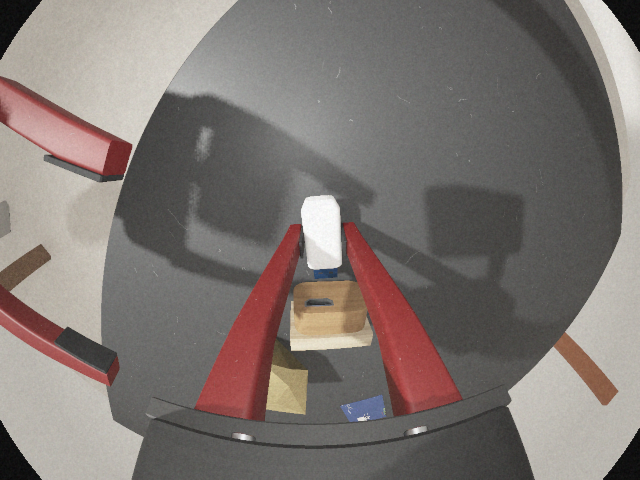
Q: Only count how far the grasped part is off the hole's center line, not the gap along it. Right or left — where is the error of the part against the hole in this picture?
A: Right
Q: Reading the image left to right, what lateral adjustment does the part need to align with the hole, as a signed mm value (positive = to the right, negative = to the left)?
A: -4 mm
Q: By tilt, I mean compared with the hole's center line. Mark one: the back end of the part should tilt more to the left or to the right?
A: right
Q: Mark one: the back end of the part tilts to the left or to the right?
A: left
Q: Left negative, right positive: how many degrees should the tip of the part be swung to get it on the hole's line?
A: -5°
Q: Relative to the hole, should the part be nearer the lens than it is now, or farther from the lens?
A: Nearer
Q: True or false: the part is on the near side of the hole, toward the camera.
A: False
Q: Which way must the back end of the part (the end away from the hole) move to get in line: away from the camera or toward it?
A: Away from the camera
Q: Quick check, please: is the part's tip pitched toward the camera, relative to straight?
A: No
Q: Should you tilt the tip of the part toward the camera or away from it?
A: toward
